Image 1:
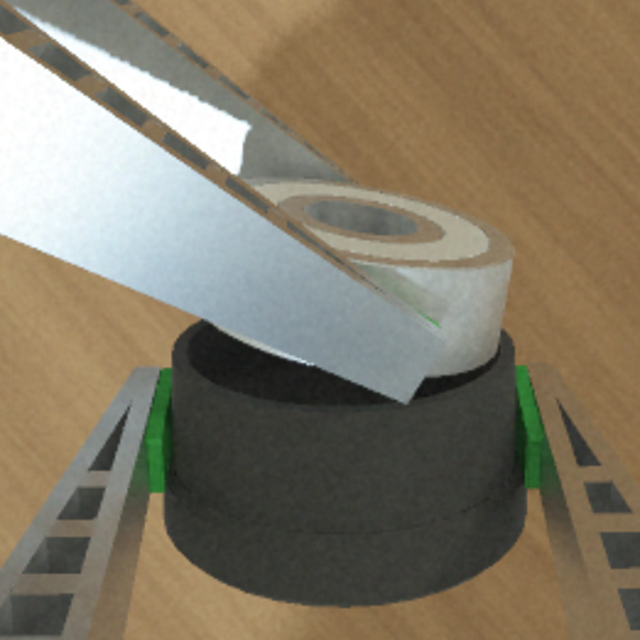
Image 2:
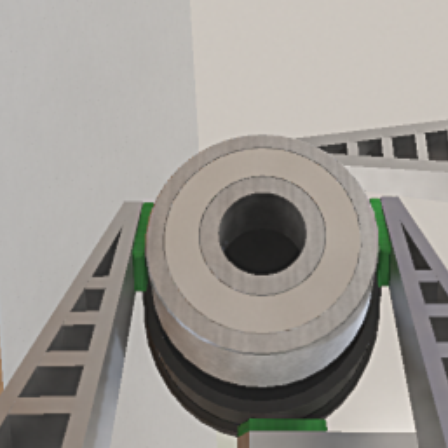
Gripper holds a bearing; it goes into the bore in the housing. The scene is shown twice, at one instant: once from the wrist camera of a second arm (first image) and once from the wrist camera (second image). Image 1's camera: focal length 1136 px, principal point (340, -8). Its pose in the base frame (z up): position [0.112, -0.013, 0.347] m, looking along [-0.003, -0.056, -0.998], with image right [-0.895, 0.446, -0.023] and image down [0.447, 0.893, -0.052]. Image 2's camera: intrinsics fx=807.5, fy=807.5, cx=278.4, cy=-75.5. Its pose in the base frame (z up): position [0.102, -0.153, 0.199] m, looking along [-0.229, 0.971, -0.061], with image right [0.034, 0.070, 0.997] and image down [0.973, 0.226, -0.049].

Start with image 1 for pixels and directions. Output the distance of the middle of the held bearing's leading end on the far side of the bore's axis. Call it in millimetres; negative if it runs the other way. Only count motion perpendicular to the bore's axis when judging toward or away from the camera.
0.0
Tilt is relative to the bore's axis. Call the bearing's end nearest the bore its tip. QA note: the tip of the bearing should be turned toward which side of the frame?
Right
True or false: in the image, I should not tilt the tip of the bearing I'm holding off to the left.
True
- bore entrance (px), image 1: (343, 343)
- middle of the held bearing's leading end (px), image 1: (345, 313)
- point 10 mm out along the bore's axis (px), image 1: (342, 273)
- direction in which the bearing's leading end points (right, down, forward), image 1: [-0.16, 0.99, 0.05]
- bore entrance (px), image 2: (262, 275)
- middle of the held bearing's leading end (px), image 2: (262, 267)
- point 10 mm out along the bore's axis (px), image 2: (262, 260)
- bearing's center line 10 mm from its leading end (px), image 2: (262, 242)
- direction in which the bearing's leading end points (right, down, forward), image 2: [-0.02, 0.76, 0.65]
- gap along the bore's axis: 4.3 mm
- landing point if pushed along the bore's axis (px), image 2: (262, 274)
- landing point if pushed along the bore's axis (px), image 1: (345, 342)
